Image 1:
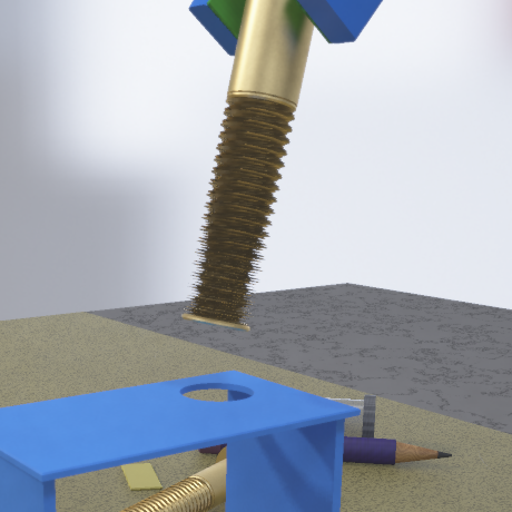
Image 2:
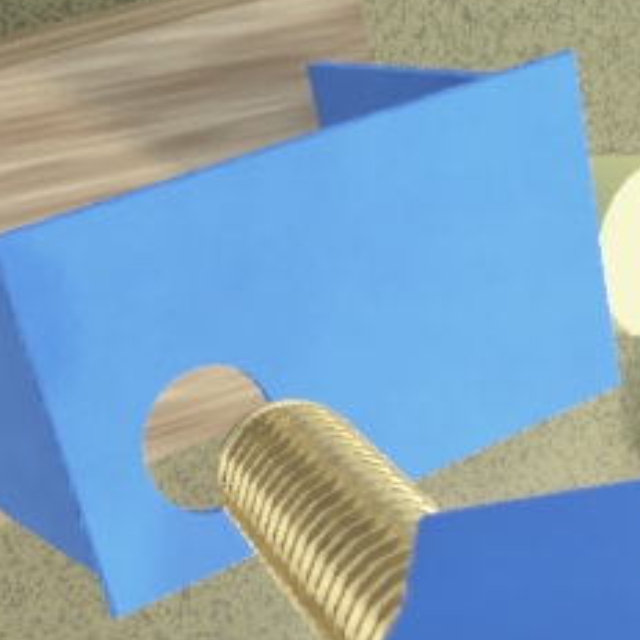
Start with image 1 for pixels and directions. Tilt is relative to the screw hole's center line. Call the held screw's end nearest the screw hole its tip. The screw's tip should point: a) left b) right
b
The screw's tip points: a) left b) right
a
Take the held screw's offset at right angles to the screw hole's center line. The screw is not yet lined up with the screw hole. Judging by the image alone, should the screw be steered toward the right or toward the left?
Toward the right
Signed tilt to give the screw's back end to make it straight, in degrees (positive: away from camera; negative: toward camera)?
-9°
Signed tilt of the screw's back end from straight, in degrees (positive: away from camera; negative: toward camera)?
+9°
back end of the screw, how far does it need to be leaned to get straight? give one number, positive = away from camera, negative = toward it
-9°
